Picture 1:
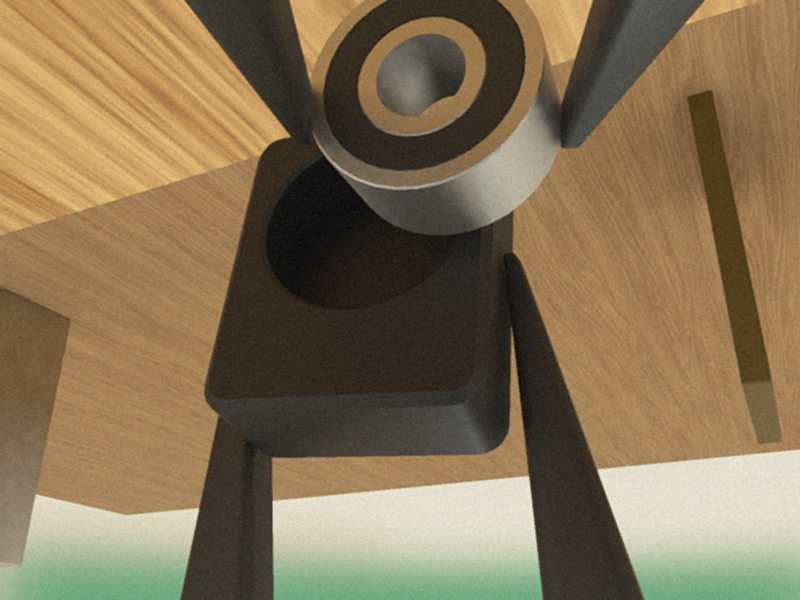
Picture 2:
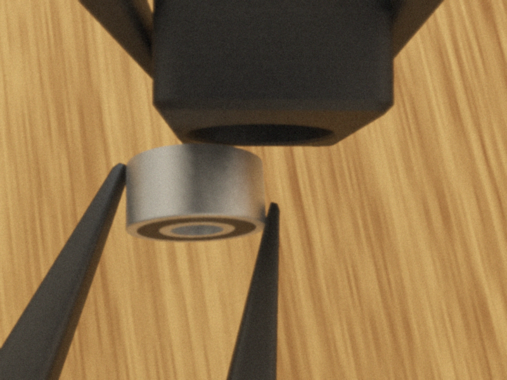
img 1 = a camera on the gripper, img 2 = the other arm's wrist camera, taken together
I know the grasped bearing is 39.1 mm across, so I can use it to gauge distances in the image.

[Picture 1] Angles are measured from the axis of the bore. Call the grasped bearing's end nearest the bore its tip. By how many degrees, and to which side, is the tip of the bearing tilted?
7° to the right
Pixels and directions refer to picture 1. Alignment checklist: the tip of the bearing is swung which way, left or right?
right
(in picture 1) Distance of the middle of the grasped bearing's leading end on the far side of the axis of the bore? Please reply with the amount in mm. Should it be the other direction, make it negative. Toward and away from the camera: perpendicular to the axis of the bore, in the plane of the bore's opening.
2.4
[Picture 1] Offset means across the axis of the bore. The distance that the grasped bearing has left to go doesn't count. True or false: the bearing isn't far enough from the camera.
False
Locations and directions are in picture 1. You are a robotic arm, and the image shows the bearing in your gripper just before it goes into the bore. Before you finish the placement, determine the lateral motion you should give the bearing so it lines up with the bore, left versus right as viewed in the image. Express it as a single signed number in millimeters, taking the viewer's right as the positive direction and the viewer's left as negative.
-20.6 mm
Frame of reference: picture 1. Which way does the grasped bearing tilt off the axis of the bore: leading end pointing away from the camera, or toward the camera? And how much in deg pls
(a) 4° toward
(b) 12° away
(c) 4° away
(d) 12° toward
b
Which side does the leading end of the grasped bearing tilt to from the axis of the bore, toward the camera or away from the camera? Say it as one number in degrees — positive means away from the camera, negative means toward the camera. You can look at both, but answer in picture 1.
12
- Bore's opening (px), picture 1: (362, 214)
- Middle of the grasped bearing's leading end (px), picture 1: (451, 132)
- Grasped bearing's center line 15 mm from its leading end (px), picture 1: (426, 86)
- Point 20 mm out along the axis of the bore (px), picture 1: (324, 140)
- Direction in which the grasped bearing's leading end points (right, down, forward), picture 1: [0.33, 0.30, 0.90]
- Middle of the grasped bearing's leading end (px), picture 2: (195, 167)
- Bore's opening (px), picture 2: (260, 136)
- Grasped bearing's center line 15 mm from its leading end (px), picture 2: (196, 218)
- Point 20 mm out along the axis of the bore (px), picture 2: (260, 209)
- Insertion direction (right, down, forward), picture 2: [0.00, -1.00, 0.04]
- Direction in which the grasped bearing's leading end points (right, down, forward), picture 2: [-0.06, -0.96, 0.27]
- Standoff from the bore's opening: 7.8 mm
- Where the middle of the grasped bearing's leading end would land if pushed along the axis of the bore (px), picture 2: (195, 141)
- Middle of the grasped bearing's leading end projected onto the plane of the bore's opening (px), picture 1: (461, 161)
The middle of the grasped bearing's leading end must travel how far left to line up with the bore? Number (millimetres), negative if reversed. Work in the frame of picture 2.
-18.2
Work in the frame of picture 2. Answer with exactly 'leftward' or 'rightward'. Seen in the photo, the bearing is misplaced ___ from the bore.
leftward
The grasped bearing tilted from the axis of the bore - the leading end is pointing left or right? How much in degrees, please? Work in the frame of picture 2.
Left, 2°
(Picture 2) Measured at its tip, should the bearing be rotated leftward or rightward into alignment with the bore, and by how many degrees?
Rightward, 2°
